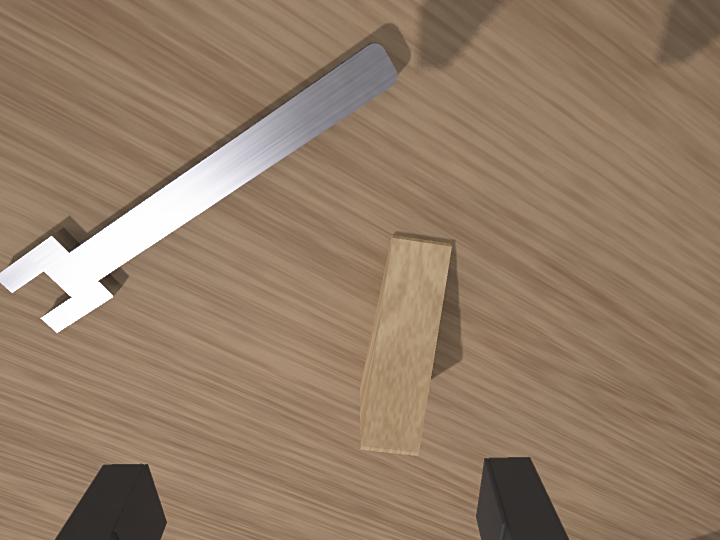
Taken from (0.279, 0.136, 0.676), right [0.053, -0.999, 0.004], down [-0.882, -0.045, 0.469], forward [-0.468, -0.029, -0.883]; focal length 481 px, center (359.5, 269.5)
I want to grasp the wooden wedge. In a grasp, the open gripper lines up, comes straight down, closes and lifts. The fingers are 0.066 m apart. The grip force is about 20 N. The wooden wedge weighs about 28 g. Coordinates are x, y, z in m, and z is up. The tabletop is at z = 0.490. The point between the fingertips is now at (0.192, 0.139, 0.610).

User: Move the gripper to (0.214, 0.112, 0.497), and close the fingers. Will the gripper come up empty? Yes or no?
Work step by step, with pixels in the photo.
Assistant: Open fingertips: (327, 205) and (495, 202)
Their height above the table: 0.007 m
Way in: clear.
Between the pads: nothing. They close 0.017 m to the side of it.
Answer: Yes
